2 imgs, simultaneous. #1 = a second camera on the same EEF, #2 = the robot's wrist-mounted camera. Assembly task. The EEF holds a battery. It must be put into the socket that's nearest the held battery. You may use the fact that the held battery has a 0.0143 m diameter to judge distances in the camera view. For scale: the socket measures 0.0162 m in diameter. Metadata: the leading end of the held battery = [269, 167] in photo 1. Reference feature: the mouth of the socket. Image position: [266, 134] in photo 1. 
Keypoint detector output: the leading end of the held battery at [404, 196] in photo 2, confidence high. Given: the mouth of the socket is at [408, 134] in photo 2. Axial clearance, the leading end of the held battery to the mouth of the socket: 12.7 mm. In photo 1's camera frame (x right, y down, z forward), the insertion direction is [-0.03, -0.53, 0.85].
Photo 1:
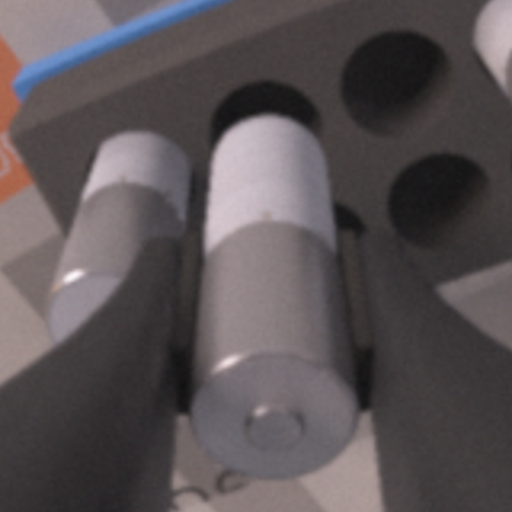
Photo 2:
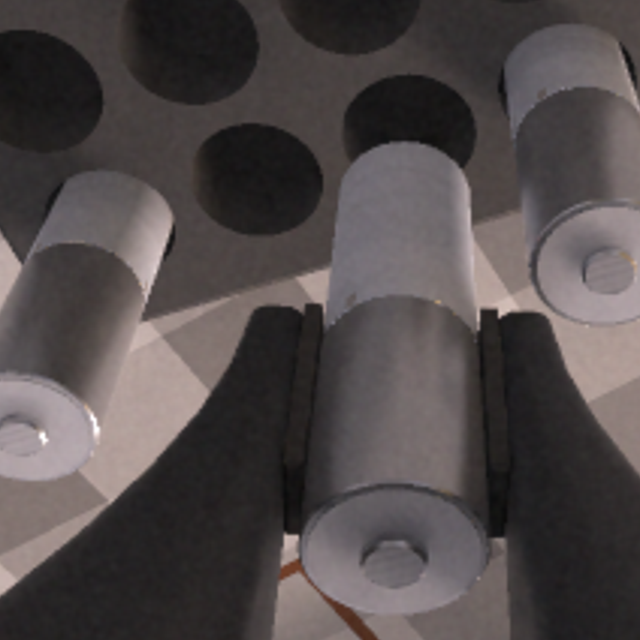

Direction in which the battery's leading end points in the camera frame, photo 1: [-0.03, -0.53, 0.85]
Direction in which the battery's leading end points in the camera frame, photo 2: [-0.02, -0.49, 0.87]
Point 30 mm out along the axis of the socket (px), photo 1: [268, 237]
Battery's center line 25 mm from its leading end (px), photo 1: [271, 267]
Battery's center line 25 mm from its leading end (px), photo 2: [400, 339]
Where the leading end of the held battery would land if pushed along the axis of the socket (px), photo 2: [406, 140]
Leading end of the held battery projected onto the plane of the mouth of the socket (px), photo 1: [268, 129]
